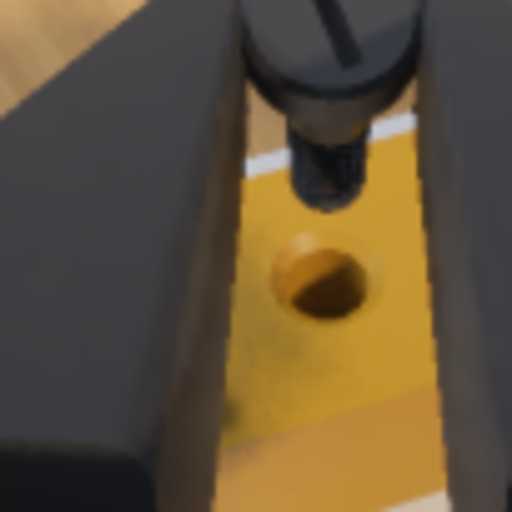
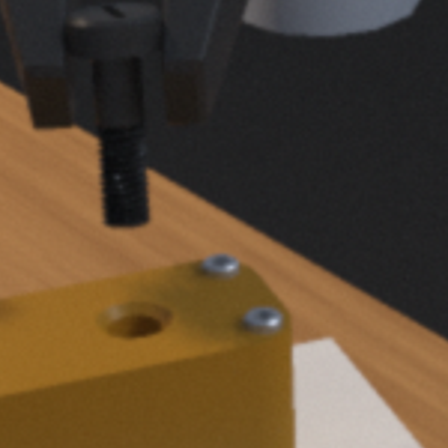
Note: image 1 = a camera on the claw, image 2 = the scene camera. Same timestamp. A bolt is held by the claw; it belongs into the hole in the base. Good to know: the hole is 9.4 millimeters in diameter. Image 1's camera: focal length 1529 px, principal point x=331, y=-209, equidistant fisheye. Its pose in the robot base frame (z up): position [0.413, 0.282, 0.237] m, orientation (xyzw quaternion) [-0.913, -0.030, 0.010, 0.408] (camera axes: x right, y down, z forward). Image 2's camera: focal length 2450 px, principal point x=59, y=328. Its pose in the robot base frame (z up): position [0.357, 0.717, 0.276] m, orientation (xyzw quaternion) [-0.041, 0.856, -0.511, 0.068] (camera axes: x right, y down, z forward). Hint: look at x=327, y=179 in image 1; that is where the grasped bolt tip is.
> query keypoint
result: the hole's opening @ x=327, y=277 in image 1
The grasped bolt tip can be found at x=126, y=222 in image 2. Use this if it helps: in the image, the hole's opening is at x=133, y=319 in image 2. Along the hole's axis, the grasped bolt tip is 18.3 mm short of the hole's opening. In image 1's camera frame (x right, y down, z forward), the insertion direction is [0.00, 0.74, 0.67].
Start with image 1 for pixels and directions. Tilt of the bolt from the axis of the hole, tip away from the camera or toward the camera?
away
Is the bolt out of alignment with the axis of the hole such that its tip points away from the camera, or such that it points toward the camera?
away
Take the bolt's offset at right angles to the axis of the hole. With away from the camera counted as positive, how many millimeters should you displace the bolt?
-1 mm
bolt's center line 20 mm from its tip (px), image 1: x=329, y=91
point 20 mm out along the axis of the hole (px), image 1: x=327, y=179
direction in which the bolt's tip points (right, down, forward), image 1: [-0.01, 0.62, 0.79]
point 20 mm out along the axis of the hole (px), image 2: x=126, y=209
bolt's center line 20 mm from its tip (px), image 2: x=119, y=99
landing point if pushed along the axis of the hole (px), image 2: x=133, y=323
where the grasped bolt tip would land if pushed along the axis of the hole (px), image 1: x=326, y=268
